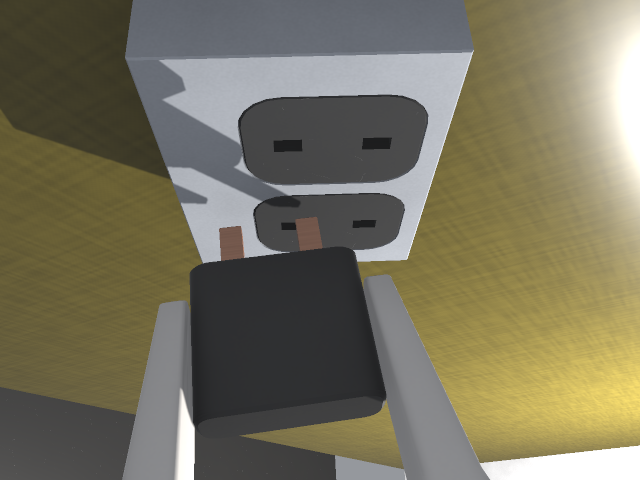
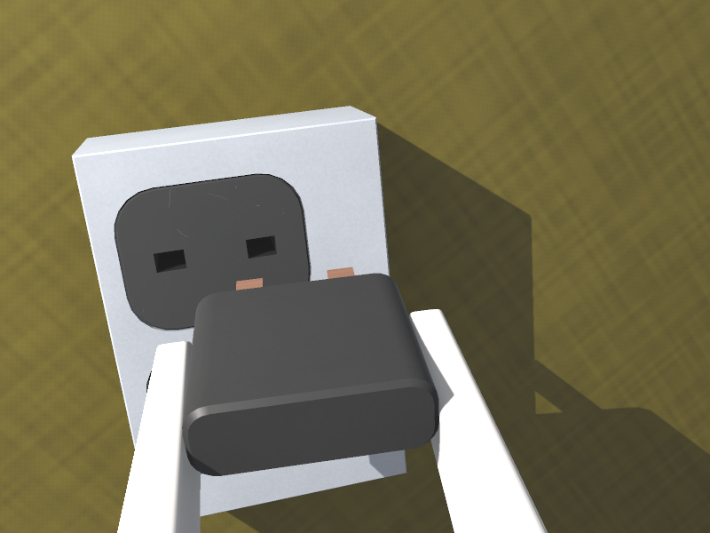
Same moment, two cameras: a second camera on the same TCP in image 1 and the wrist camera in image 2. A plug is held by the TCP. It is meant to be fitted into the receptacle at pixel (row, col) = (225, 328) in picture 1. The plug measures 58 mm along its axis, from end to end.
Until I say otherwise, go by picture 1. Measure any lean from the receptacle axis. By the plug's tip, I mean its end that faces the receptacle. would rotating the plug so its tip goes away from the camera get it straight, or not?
no

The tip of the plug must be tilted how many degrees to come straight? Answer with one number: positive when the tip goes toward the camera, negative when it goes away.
+8.9°

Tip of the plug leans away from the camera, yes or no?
Yes

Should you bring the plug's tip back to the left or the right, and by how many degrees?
The right, 5.8°

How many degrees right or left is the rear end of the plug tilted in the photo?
5.8° right.

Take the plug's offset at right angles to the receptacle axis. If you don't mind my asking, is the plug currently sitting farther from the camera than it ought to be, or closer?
closer

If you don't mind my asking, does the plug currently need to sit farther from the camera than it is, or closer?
farther

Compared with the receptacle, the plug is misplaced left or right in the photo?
Left

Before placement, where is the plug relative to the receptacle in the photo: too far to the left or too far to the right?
It's too far to the left.

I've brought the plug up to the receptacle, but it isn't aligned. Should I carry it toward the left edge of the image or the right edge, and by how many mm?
The right edge, 17.9 mm
